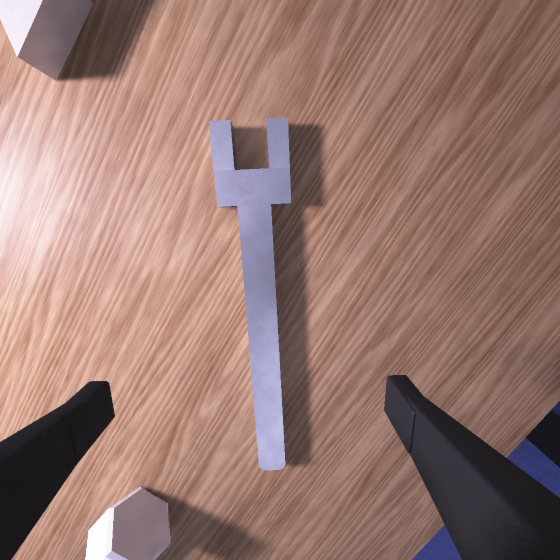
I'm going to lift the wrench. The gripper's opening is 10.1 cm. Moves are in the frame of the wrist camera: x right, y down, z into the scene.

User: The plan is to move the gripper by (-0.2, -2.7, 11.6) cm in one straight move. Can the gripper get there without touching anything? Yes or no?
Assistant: Yes
